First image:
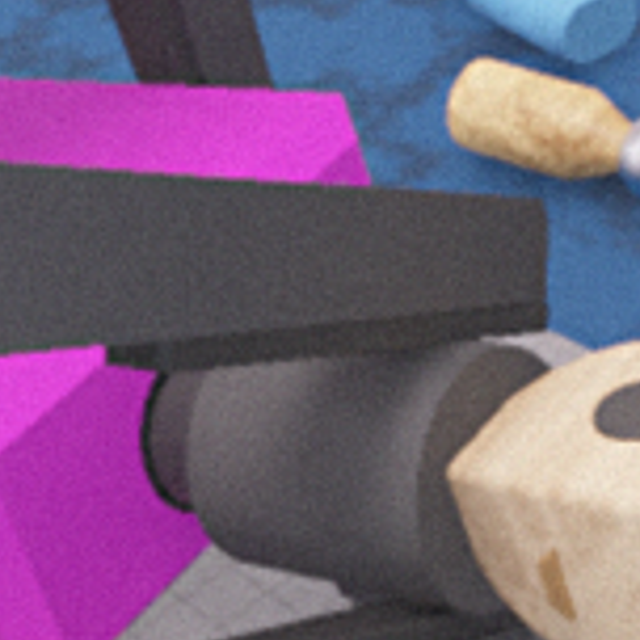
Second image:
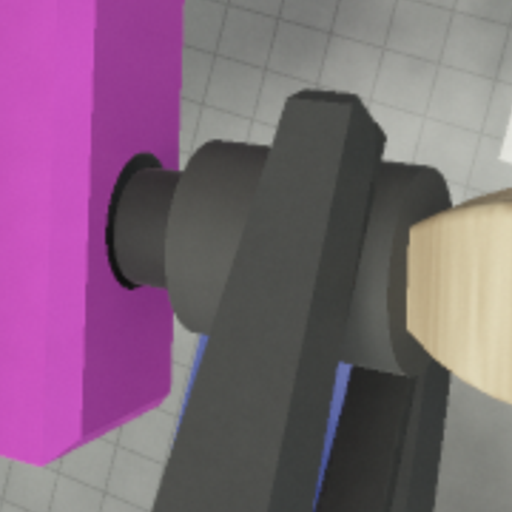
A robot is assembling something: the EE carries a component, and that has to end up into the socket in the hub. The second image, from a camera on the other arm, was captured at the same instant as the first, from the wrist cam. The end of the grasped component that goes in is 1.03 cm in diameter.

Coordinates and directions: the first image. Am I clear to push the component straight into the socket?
Yes. It's lined up and straight, so slide it straight in.
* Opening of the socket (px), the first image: [202, 424]
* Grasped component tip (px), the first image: [200, 427]
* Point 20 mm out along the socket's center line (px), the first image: [433, 463]
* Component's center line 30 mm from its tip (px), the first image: [562, 489]
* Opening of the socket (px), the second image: [139, 220]
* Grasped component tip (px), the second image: [140, 224]
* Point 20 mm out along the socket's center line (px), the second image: [357, 255]
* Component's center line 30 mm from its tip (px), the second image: [483, 280]
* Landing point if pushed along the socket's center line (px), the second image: [138, 224]
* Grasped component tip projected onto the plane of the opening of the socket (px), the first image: [199, 427]
